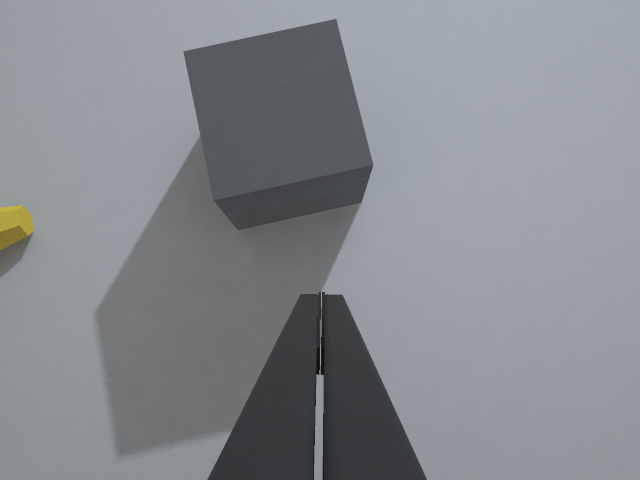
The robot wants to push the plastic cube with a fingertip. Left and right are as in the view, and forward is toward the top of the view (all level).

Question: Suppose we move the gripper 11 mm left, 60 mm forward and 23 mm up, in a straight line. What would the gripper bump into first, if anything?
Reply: The plastic cube

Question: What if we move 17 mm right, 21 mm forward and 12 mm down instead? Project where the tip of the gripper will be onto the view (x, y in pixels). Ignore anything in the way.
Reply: (383, 230)
